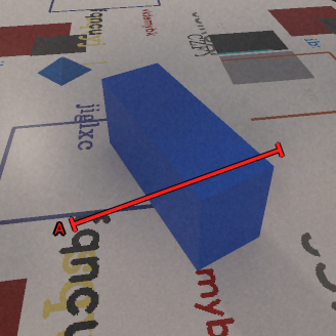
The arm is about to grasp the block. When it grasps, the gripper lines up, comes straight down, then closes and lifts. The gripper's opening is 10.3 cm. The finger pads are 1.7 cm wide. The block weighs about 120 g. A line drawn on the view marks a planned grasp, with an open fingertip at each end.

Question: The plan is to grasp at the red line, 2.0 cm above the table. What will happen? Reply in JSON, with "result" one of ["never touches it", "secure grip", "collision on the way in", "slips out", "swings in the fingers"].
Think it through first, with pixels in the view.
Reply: Open fingertips: (73, 224) and (279, 149)
Way in: clear.
The fingers overlap it by 2.4 cm from their tips.
Width at the pads: 3.3 cm
Once gripped, the pads press on it head-on.
Weight: about 120 g
Center of mass: (174, 151), 1.9 cm horizontally from the middle of where it's gripped
The pads can hold that.
Answer: {"result": "secure grip"}
